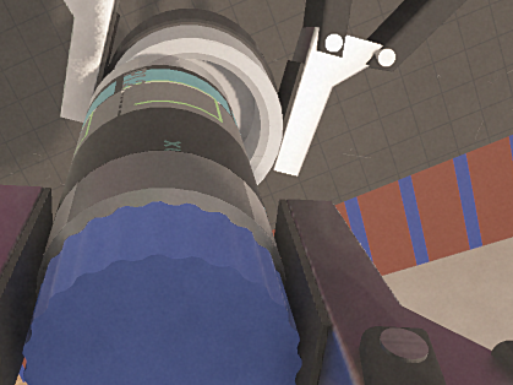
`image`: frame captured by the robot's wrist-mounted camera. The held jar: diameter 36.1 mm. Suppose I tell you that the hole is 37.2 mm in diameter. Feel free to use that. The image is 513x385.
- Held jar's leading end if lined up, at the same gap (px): (189, 137)
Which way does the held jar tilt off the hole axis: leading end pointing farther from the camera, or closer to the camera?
Closer
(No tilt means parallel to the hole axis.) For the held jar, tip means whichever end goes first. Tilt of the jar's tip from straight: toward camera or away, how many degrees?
Toward, 2°
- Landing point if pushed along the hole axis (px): (160, 118)
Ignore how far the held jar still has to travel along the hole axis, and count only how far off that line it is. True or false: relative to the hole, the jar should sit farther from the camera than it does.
True
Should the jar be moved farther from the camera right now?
Yes
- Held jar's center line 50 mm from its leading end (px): (161, 231)
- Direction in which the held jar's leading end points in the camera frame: [-0.04, -0.43, 0.90]
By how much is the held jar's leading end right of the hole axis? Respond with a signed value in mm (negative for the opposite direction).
-7.5
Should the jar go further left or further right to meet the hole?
right
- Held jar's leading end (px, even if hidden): (160, 123)
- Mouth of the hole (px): (189, 131)
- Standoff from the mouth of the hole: 3.8 mm
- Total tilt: 3°
